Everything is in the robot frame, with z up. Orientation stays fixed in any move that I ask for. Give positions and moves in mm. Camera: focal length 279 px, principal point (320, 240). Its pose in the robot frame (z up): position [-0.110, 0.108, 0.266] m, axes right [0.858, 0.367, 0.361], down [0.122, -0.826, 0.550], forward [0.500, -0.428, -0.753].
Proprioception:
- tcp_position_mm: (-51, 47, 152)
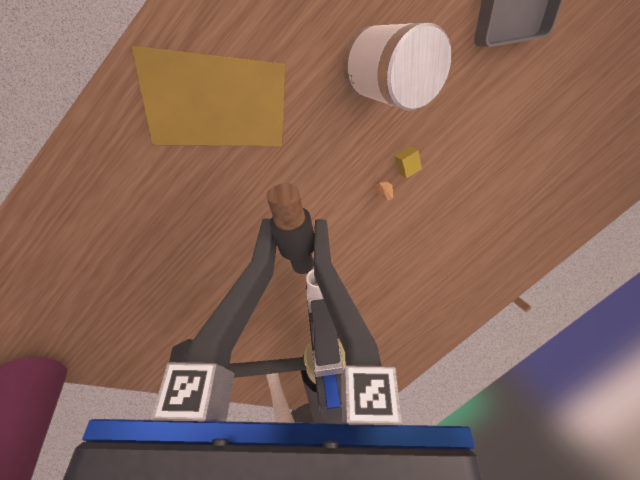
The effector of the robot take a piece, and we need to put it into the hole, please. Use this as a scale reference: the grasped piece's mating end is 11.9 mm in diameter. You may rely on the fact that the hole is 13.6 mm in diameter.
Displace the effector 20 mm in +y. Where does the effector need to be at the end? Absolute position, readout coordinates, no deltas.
(-51, 67, 152)
